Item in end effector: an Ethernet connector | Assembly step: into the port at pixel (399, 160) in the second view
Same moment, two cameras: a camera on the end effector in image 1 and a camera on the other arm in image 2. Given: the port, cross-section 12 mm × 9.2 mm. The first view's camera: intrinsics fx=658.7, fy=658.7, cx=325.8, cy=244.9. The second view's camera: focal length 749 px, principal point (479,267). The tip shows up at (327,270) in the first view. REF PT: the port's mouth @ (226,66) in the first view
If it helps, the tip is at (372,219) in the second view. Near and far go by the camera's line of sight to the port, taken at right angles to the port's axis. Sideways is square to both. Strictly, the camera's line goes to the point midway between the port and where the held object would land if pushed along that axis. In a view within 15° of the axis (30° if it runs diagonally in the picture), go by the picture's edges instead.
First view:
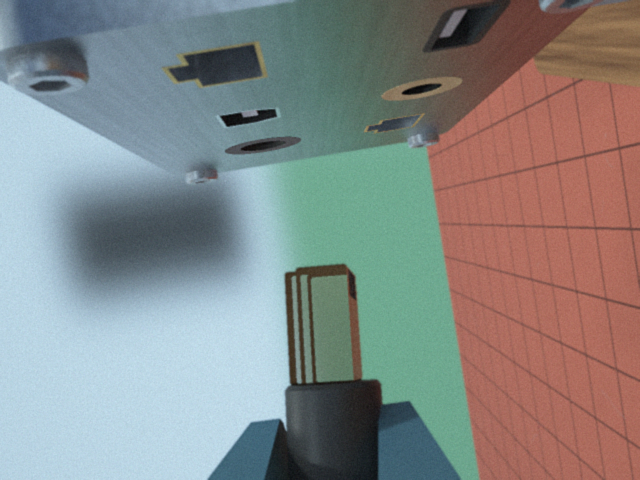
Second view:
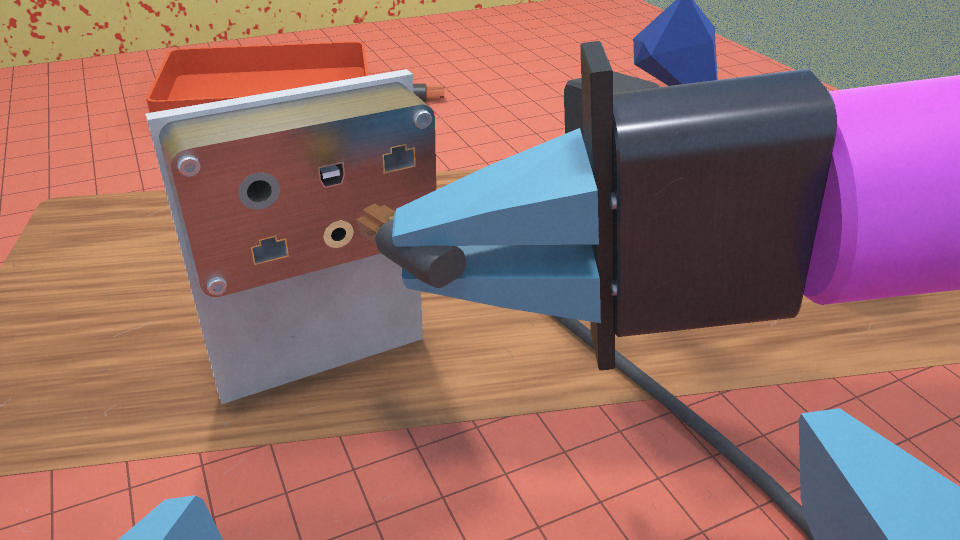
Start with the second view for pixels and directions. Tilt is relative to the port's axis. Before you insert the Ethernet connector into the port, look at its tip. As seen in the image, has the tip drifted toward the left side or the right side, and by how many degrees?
The left side, 12 degrees

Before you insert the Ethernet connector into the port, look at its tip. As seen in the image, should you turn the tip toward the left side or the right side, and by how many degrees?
The right side, 12 degrees

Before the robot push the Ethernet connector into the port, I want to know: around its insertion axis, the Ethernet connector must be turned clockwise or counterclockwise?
Clockwise
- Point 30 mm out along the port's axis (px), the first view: (273,346)
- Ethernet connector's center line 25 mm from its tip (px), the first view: (338,460)
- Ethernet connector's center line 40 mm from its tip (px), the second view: (437,261)
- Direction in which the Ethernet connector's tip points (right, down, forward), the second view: [-0.61, -0.37, 0.70]
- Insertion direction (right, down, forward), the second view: [-0.47, -0.52, 0.72]
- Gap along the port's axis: 23.8 mm
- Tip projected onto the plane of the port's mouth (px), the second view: (348,189)
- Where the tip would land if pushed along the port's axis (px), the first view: (298,100)
